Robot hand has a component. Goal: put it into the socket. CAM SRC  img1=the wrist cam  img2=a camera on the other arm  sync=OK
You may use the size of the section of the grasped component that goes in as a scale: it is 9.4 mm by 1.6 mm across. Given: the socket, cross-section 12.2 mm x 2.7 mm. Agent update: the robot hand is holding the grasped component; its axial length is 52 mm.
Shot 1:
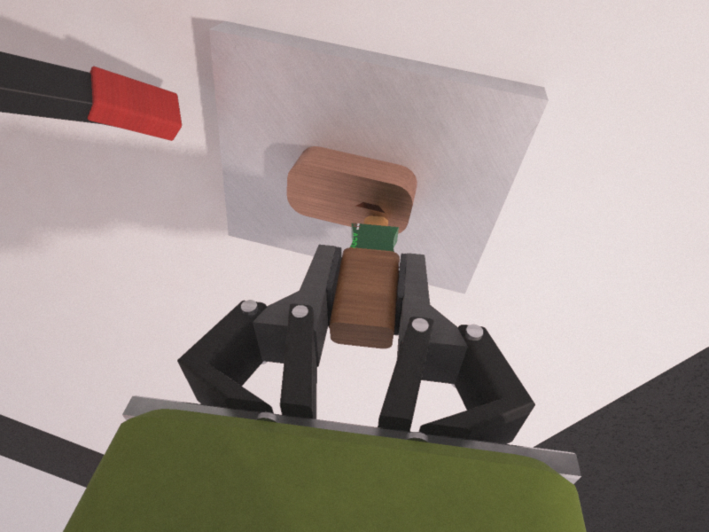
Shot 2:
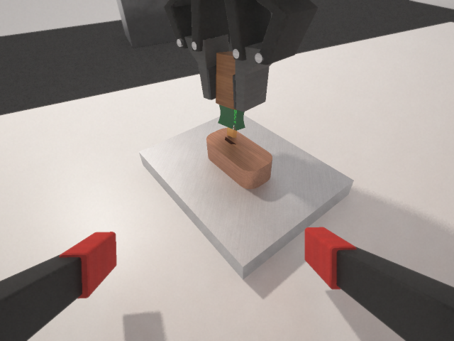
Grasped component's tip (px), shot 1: [376, 217]
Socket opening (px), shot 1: [370, 206]
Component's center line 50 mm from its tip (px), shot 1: [362, 329]
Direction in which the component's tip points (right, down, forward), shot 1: [0.12, -0.78, 0.61]
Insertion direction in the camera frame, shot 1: [0.21, -0.64, 0.74]
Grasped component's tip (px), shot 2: [230, 136]
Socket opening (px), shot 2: [229, 141]
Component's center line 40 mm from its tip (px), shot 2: [233, 75]
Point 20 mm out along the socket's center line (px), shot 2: [228, 115]
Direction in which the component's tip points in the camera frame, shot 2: [-0.04, 0.86, 0.51]
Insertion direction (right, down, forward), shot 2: [0.03, 0.74, 0.67]
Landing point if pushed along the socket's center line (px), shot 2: [230, 136]
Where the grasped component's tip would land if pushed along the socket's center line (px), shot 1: [376, 216]

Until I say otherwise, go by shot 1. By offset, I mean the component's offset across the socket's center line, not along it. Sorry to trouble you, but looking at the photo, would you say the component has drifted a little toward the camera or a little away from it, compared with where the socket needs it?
away

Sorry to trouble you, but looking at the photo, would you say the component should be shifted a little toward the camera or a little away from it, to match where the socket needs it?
toward

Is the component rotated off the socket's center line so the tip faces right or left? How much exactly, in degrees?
Left, 8°

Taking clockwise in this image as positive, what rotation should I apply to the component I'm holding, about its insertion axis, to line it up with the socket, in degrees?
+5°

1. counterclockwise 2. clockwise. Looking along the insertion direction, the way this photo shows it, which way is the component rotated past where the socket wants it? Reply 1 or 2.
1

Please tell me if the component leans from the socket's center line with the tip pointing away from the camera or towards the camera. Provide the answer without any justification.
Towards

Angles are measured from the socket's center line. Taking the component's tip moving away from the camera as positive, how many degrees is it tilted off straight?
-10°
